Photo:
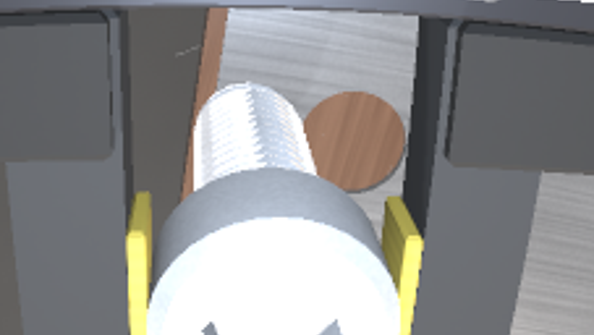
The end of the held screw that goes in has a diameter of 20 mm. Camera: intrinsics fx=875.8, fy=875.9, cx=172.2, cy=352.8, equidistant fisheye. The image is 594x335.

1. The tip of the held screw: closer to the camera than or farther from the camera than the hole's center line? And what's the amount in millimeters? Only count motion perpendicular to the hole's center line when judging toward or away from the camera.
closer, 9.6 mm
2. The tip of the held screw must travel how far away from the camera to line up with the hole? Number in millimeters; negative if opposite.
9.6
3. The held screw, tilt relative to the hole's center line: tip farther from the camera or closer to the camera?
closer
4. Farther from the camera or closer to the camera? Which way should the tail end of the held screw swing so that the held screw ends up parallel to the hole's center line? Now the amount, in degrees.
closer, 3.5°
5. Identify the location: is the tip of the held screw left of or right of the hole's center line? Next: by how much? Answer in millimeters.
left, 18.7 mm
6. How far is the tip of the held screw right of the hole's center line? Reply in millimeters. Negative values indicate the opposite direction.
-18.7
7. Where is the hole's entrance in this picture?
(352, 143)
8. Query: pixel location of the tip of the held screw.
(247, 131)
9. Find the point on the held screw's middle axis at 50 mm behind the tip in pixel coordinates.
(267, 272)
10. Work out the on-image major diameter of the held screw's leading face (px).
98 px
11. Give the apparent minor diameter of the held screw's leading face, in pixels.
90 px
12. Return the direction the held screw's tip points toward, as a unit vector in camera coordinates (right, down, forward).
[0.02, -0.59, 0.80]
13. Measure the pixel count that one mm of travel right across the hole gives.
5.1
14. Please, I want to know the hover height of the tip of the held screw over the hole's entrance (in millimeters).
6.8 mm
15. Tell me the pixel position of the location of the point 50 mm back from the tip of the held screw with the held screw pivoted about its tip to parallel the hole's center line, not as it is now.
(256, 254)
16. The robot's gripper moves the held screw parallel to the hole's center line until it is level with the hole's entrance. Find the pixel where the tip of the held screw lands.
(246, 120)
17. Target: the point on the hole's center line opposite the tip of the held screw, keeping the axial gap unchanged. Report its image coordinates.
(357, 155)
